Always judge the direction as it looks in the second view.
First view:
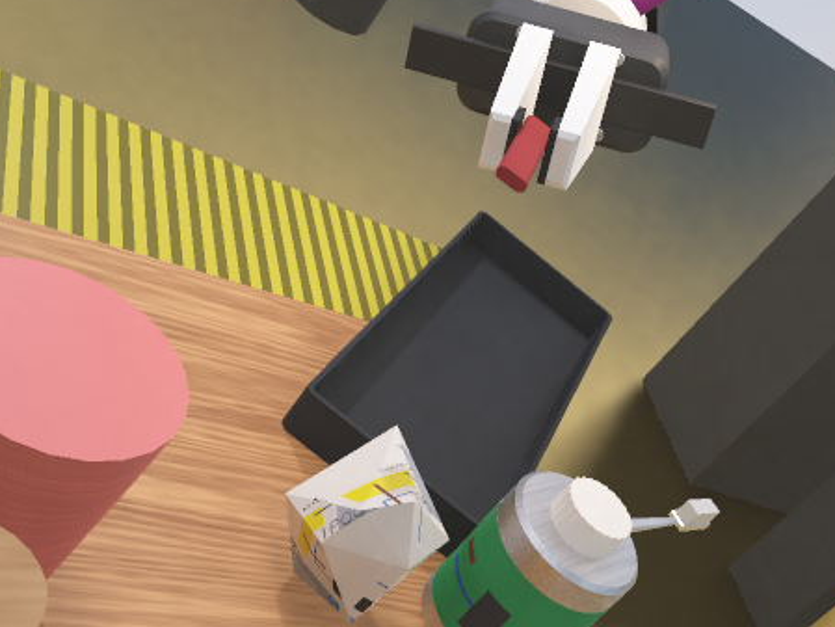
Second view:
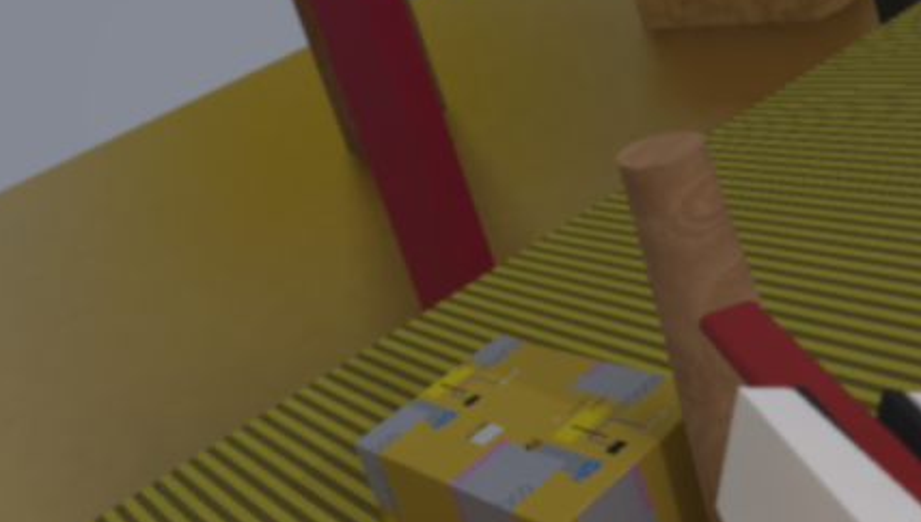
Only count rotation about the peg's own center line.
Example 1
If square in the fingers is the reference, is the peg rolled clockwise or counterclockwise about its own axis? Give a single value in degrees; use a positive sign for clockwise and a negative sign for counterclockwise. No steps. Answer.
-23
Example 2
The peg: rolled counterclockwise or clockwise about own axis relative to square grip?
counterclockwise
